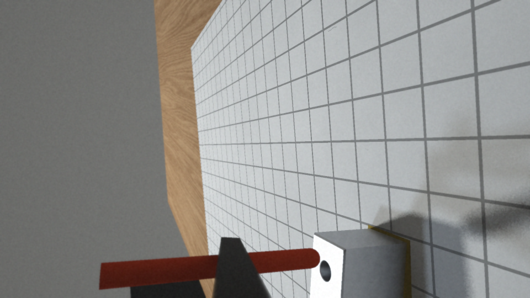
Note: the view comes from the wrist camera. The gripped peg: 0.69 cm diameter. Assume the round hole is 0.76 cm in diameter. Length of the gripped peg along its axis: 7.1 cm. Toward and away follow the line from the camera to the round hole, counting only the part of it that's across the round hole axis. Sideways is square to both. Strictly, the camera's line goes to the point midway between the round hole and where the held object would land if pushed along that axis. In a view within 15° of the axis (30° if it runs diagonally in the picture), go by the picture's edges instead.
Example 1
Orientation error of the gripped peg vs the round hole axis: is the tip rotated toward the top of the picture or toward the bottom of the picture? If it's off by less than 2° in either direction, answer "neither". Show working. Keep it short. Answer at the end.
Tip at (318, 257)
50 mm back along its center line: (177, 269)
If it were straight, that would be at (177, 273)
The difference has a component of 3.4 px toward the top of the picture
At about 3.54 px/mm, that's 3.4 / 3.54 = 1.0 mm
Its rear end leans asin(1.0 / 50) = 1° that way, so its tip points toward the bottom of the picture
So: neither
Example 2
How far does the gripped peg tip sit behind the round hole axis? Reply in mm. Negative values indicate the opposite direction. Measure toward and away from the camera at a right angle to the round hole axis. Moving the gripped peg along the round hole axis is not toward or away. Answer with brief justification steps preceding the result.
Tip at (318, 257), round hole at (325, 271)
Gap along the axis ≈ 7.1 mm
Pushed straight in, it lands at (335, 255)
Its miss has a component of 12.4 px toward the viewer
Scale that way ≈ 1.48 px/mm
Offset = 12.4 / 1.48 = 8.4 mm
So: -8.4
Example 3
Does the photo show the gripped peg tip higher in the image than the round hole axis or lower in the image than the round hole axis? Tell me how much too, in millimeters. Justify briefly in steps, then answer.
Tip at (318, 257), round hole at (325, 271)
Gap along the axis ≈ 7.1 mm
Pushed straight in, it lands at (335, 255)
Its miss has a component of 14.0 px toward the top of the picture
Scale that way ≈ 2.82 px/mm
Offset = 14.0 / 2.82 = 5.0 mm
So: 5.0 mm higher
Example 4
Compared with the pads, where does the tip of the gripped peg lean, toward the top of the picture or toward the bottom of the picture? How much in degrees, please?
1° down
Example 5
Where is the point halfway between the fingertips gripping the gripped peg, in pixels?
(228, 259)
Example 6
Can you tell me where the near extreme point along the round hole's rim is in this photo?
(330, 270)
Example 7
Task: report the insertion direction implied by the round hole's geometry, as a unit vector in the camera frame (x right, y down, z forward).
[0.91, 0.04, 0.40]
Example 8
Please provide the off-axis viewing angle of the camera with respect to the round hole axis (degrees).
57
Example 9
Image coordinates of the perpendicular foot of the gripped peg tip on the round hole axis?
(309, 273)
